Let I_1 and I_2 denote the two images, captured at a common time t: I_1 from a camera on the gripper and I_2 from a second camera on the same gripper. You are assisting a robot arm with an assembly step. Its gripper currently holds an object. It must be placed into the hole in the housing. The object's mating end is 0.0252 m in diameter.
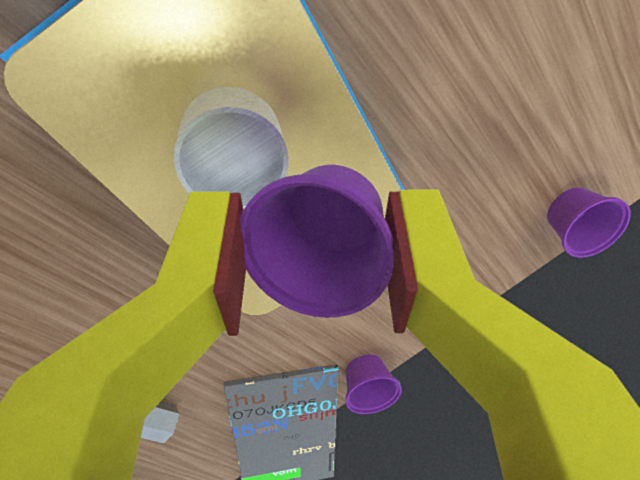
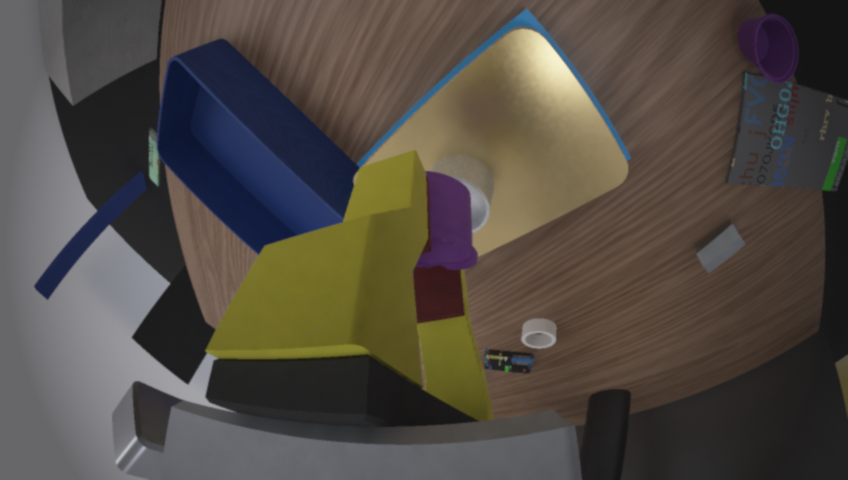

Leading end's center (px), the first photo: [334, 210]
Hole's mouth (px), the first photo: [233, 163]
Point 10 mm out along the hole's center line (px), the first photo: [233, 178]
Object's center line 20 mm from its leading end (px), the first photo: [314, 249]
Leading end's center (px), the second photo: [433, 191]
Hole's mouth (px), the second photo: [453, 207]
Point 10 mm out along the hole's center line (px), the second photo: [448, 221]
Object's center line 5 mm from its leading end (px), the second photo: [430, 204]
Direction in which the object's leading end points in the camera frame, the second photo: [0.20, -0.93, 0.32]
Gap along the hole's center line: 2.51 cm
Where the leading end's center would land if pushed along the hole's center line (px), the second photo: [449, 157]
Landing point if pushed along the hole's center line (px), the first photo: [316, 169]

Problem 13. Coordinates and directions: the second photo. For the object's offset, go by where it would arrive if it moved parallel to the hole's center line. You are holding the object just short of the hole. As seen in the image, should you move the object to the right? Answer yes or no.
Yes

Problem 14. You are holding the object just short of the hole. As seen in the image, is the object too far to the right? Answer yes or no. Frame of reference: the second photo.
No

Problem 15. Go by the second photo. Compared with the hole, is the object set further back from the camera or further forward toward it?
Further forward

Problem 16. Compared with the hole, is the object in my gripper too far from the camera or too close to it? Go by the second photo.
It's too close to the camera.

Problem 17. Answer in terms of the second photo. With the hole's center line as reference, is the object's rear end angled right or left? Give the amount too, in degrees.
Right, 9°

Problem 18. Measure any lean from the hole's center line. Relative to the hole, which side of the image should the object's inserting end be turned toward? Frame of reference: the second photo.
Right

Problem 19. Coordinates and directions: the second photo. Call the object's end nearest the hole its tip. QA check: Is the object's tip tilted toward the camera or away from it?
The tip is tilted 25° toward the camera.

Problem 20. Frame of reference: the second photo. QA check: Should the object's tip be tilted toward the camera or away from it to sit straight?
The tip should be tilted 25° away from the camera.

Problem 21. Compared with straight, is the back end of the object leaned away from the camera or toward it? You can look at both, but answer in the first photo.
Toward the camera
